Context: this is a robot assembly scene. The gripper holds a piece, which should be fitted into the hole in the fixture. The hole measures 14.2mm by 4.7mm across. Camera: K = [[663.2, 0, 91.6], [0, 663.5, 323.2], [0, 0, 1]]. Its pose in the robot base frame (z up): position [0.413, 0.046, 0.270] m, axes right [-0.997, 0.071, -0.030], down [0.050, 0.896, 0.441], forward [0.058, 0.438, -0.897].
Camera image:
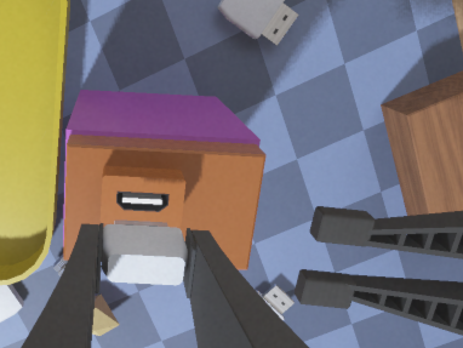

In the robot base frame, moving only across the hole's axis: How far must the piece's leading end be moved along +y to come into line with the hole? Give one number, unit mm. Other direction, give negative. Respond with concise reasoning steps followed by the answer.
Move right ≈ 1.5 mm, along [-1.00, -0.08, 0.00]
Move farther from the camera ≈ -3.6 mm, along [-0.08, 1.00, 0.00]
y: 1.5 × -0.08 + -3.6 × 1.0 = -3.7 mm
=> -3.7
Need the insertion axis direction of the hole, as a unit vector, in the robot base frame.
[0.00, 0.00, -1.00]
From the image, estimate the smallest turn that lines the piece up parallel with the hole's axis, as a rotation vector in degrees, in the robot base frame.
[0, 0, 0]
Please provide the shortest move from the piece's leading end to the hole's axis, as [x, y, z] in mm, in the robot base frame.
[-1.2, -3.7, 0.0]
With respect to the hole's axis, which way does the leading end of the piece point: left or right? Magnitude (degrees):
0°
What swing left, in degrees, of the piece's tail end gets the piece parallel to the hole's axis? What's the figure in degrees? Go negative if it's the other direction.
0
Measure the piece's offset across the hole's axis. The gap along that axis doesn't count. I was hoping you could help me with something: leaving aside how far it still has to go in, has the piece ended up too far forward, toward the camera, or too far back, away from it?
back
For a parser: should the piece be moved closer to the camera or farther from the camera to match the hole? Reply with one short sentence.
It should be moved closer to the camera.
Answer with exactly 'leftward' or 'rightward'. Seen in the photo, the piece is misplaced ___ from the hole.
leftward
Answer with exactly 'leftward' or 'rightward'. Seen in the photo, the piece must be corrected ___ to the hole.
rightward
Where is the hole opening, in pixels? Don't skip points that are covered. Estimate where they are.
(142, 201)
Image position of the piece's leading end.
(140, 228)
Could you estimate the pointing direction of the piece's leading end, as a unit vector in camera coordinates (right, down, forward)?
[0.02, -0.44, 0.90]
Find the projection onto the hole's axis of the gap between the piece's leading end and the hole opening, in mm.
12.9 mm
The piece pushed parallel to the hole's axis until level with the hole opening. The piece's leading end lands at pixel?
(138, 214)
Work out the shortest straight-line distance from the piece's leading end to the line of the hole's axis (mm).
3.9 mm
